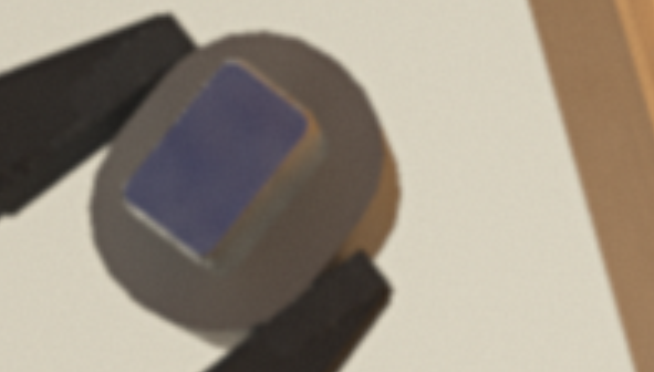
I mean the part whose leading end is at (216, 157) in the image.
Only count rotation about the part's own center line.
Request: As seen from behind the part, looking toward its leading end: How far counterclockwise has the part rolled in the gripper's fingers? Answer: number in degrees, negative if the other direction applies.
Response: -13

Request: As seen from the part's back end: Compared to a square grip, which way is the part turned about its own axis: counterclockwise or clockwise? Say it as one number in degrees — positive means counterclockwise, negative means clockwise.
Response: -13

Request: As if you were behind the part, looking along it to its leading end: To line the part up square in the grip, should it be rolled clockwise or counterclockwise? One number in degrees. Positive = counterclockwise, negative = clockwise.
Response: 13
